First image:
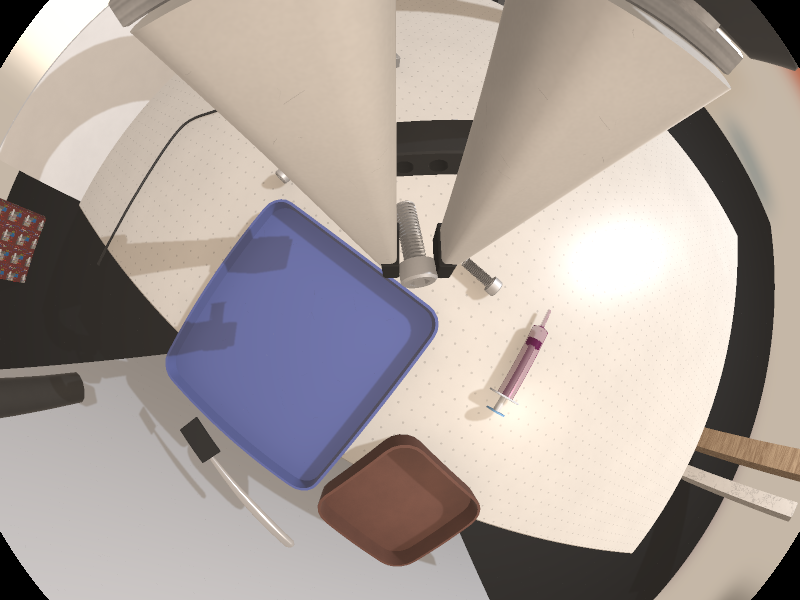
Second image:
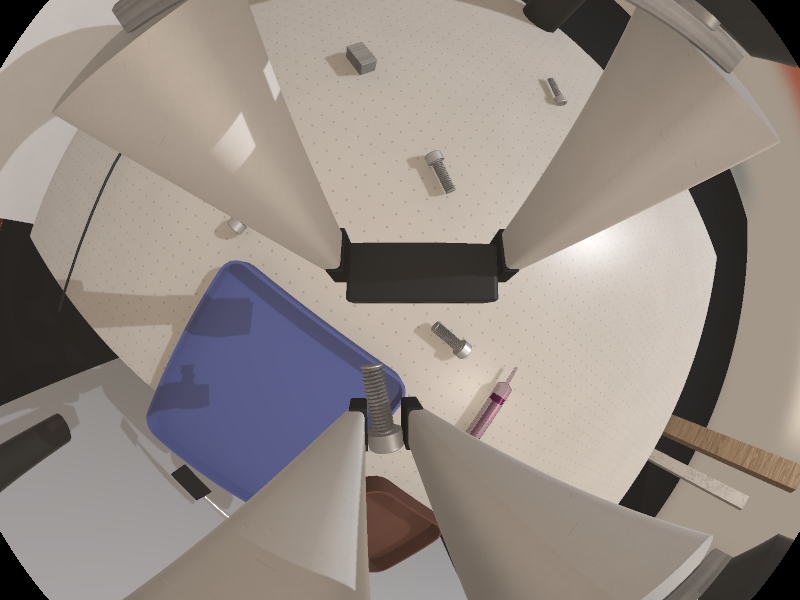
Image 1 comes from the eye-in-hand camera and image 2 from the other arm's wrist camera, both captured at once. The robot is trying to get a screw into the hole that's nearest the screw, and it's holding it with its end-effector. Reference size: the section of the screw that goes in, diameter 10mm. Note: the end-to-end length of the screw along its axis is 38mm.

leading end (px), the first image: (404, 206)
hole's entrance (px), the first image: (404, 167)
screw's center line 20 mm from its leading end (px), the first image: (412, 244)
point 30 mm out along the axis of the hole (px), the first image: (404, 217)
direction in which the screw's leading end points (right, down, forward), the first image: [-0.16, -0.95, 0.25]
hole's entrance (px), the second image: (371, 302)
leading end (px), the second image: (371, 365)
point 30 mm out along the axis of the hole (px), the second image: (371, 372)
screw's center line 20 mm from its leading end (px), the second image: (379, 410)
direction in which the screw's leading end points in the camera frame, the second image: [-0.17, -0.98, 0.09]
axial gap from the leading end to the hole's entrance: 26.2 mm
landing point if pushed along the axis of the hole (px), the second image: (371, 302)
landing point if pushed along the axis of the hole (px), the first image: (404, 162)
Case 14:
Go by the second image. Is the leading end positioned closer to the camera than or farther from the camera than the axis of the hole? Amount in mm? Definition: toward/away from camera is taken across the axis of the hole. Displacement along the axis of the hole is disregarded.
4.2 mm closer
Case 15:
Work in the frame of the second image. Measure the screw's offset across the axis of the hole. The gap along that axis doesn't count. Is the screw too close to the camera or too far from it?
Too close
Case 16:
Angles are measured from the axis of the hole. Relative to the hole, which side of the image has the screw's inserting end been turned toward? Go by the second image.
Left
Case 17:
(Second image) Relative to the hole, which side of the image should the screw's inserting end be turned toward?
Right
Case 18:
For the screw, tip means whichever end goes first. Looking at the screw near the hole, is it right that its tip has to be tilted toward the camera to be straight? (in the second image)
Yes
